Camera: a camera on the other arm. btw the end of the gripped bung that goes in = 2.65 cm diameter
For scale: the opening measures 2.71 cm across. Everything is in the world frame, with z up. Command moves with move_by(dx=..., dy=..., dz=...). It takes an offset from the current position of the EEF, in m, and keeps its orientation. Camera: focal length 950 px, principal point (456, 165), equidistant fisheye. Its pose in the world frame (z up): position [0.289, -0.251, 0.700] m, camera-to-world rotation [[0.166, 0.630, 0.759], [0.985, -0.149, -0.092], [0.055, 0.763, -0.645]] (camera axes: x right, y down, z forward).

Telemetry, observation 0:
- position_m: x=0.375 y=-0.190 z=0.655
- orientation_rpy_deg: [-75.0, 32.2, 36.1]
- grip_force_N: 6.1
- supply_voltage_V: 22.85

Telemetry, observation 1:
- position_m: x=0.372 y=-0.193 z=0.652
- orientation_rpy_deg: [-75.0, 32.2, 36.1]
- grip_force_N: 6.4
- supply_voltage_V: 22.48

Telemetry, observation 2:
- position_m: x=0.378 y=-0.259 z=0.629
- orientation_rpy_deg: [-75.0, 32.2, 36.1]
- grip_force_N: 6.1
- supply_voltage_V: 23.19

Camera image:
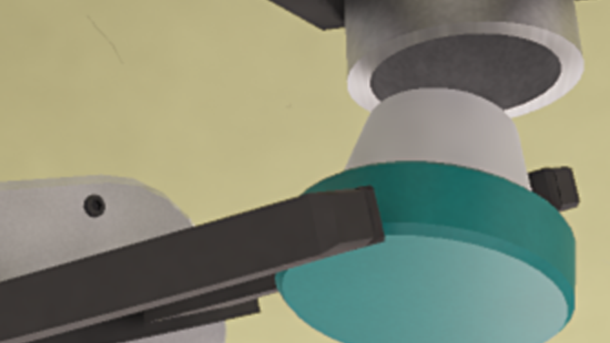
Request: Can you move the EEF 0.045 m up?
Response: move_by(dx=0.000, dy=0.000, dz=0.045)

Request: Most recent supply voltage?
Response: 23.19 V

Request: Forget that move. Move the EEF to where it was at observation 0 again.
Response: move_by(dx=-0.003, dy=0.069, dz=0.026)
